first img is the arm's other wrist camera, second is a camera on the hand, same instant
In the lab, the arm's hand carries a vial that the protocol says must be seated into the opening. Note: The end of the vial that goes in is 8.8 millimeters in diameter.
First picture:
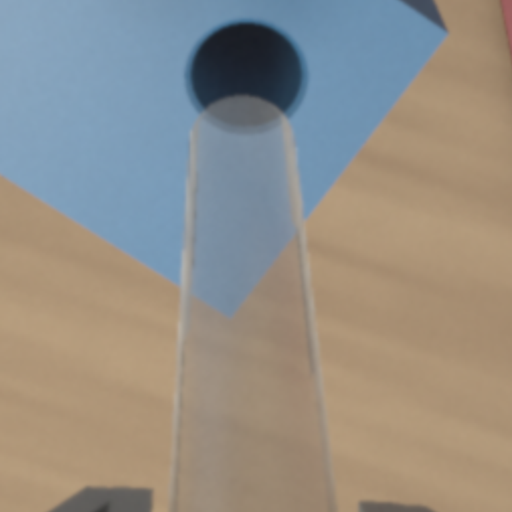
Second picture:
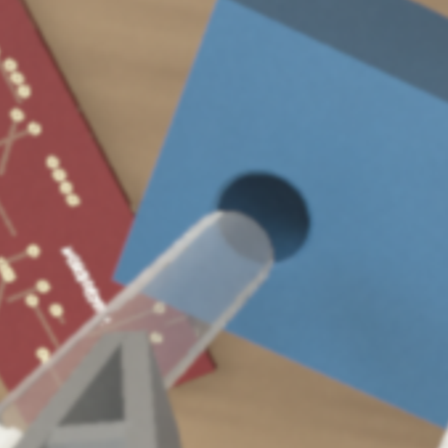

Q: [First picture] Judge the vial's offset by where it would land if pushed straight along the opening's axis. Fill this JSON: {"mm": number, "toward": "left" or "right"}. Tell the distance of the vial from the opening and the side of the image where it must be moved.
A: {"mm": 0.6, "toward": "right"}
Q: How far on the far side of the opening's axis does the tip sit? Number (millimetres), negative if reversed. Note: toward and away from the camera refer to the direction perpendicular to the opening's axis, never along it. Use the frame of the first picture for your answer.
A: 0.3
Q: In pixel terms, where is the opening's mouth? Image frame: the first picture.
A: (246, 77)
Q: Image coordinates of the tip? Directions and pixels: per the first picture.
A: (241, 141)
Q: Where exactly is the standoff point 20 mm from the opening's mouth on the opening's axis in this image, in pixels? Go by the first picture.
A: (250, 173)
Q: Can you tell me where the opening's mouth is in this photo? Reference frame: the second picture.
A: (262, 219)
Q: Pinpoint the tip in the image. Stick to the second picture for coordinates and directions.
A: (233, 250)
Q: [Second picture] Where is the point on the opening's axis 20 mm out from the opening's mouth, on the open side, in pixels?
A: (209, 273)
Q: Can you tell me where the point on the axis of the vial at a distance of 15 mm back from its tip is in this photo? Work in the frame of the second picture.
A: (189, 294)
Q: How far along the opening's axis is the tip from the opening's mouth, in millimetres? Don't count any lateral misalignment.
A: 13.2 mm
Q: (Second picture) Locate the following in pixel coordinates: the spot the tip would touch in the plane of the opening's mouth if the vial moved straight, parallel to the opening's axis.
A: (266, 216)
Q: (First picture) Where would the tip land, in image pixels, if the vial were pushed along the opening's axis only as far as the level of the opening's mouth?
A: (239, 80)
